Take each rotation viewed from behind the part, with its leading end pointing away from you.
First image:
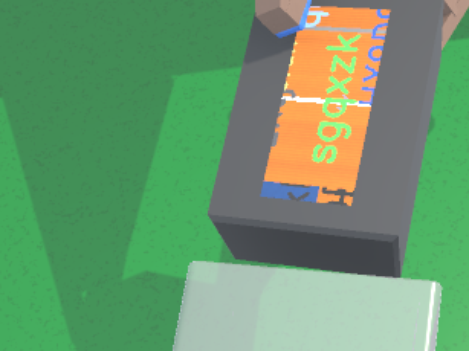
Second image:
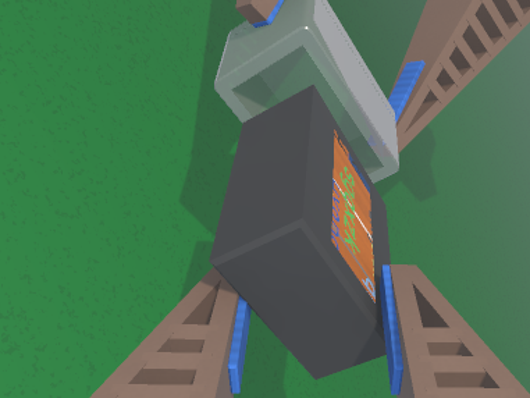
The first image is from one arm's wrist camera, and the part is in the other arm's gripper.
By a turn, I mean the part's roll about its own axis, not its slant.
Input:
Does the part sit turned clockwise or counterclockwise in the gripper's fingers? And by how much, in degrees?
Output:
Counterclockwise, 31°
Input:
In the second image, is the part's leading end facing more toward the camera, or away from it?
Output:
Away
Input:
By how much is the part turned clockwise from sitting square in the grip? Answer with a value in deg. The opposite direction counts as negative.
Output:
-31
